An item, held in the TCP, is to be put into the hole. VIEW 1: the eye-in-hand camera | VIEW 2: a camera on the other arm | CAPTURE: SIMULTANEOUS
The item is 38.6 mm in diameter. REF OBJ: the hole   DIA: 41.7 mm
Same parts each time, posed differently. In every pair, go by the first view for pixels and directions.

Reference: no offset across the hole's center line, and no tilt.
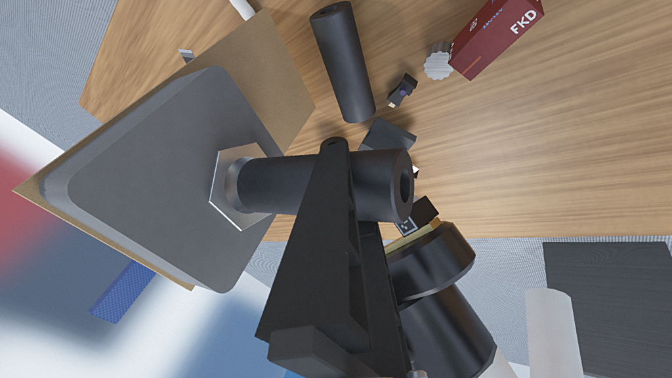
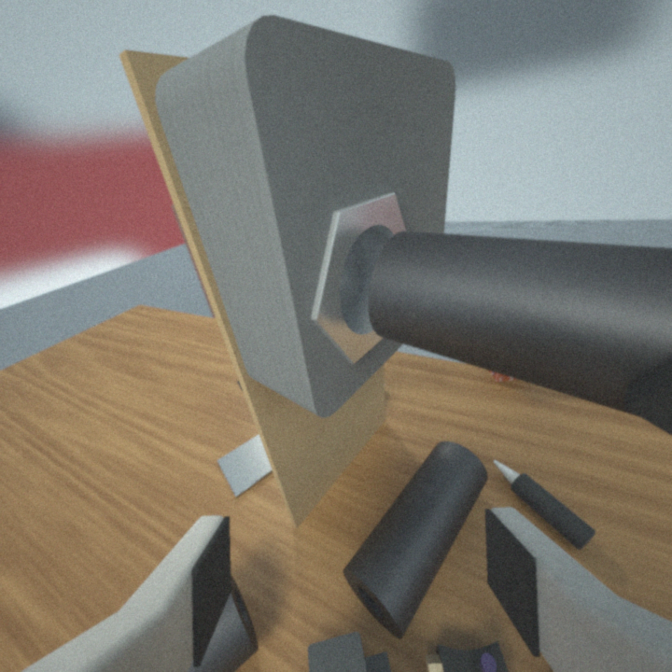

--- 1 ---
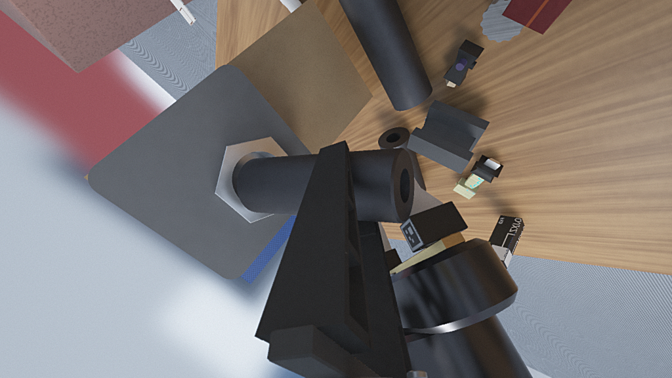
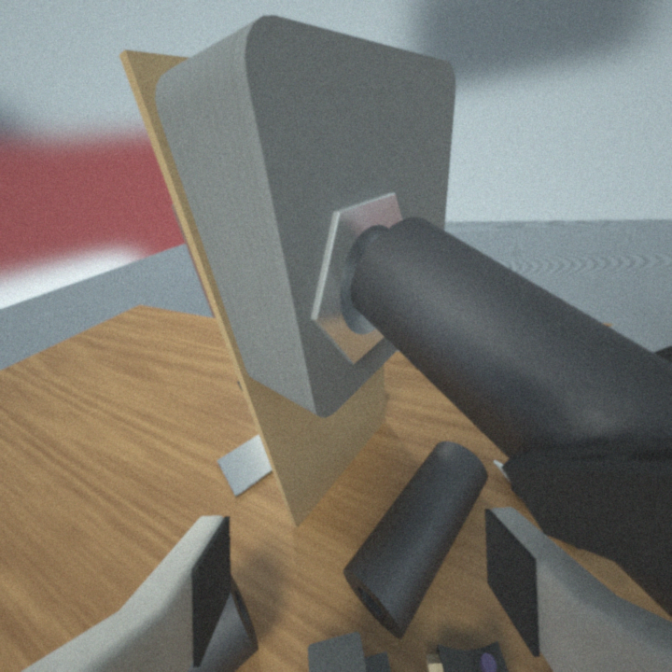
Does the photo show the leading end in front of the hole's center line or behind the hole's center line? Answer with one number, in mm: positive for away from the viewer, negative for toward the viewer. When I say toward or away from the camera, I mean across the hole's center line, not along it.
-4
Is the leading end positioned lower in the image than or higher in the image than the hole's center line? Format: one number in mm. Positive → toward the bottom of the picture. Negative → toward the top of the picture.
5
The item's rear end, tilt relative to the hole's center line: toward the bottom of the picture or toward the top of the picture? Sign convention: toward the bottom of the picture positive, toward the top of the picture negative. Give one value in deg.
-4.9
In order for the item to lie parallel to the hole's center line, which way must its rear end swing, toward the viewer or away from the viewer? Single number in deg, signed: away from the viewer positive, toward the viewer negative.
-24.2
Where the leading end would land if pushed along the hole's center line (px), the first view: (255, 184)
